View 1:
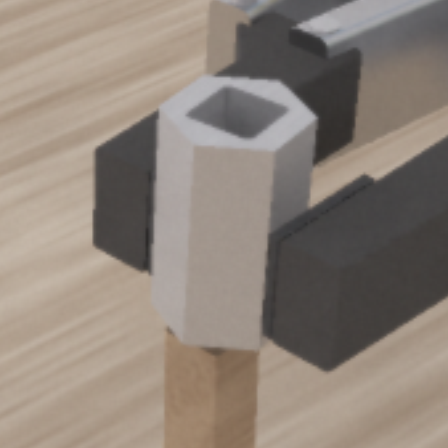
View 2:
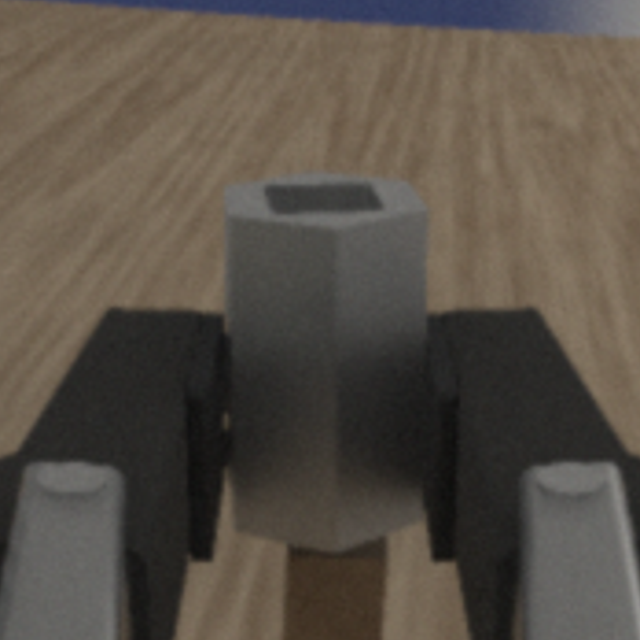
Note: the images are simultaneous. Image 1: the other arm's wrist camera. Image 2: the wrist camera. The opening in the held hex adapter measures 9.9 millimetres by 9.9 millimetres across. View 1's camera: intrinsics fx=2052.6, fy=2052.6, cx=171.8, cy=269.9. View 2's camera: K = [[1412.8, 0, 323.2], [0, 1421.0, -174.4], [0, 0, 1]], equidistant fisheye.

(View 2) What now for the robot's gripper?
Swing the held hex adapter's back end 3 degrees to the right, pivoting on its leading end. Twist it 7 degrees clockwise, as seen from its back end. Move the held hex adapter 0.0015 m to the right and 0.0005 m away from the viewer. Then slide it straight on.
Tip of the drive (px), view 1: (212, 328)
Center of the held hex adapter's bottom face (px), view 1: (224, 310)
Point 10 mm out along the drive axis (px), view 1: (214, 265)
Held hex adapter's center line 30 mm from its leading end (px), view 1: (237, 116)
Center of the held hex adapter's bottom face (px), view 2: (322, 505)
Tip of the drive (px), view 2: (337, 533)
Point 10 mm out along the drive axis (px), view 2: (342, 442)
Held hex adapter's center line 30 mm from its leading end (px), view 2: (322, 205)
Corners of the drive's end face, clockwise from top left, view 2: (288, 508), (385, 512), (389, 559), (285, 555)
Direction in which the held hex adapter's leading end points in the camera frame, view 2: [0.00, 1.00, 0.00]
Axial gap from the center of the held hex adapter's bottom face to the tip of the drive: 0.0033 m
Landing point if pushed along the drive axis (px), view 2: (321, 535)
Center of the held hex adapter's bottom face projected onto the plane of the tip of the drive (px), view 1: (223, 331)
